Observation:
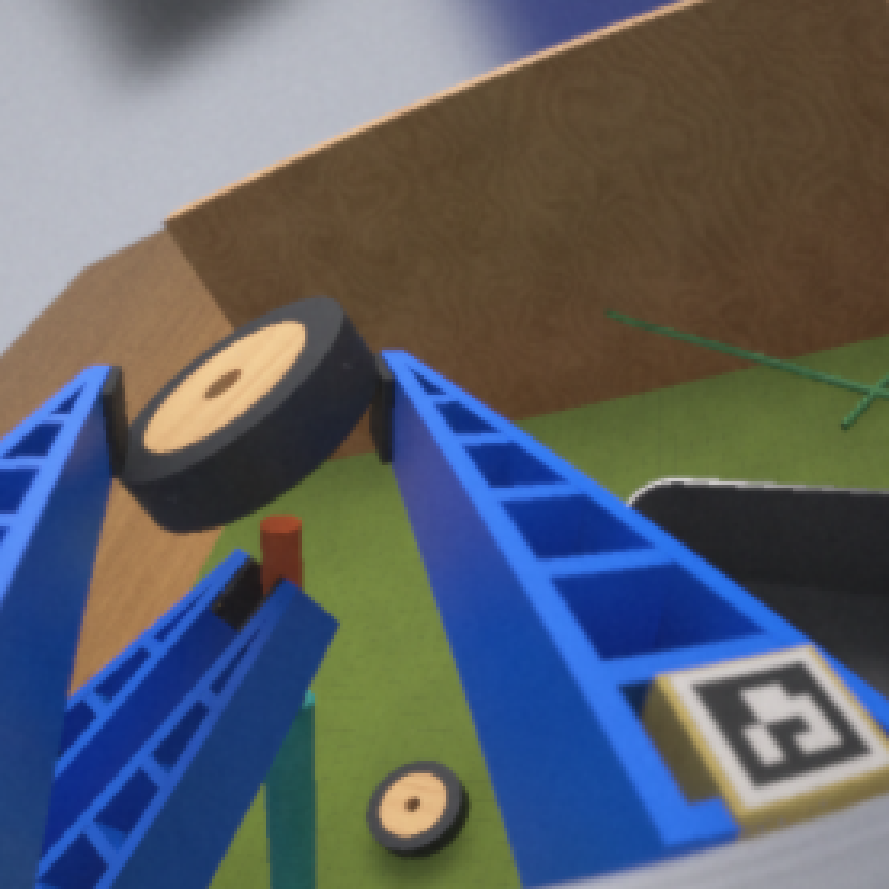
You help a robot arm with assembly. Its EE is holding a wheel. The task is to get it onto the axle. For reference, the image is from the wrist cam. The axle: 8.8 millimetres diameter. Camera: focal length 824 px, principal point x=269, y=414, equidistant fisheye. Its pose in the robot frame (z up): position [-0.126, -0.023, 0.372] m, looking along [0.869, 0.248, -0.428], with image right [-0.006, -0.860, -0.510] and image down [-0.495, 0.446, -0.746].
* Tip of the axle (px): x=280, y=523
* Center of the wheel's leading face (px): x=262, y=436
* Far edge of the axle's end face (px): x=280, y=514
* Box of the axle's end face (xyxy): [259, 514, 301, 532]
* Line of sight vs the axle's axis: 64°
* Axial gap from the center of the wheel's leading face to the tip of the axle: 20.2 mm
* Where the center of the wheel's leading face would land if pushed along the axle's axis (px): x=266, y=528

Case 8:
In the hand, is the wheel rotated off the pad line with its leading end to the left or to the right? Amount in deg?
Right, 32°

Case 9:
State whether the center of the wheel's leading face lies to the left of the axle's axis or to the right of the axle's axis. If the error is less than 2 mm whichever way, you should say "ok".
Left

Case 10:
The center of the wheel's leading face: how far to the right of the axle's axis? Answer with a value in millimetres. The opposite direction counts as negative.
-2.9

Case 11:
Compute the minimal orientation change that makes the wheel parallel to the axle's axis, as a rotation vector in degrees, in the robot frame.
[31, 9, -2]

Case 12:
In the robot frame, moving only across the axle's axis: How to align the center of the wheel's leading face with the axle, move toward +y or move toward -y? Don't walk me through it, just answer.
-y

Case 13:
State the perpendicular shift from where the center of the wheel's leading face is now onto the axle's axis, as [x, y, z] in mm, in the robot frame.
[2.1, -2.3, -1.7]

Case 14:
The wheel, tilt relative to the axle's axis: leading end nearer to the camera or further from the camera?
Further

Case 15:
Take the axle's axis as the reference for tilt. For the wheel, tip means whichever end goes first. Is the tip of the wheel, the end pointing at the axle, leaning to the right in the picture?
Yes

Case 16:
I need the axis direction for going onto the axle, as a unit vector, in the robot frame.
[-0.19, 0.47, -0.86]
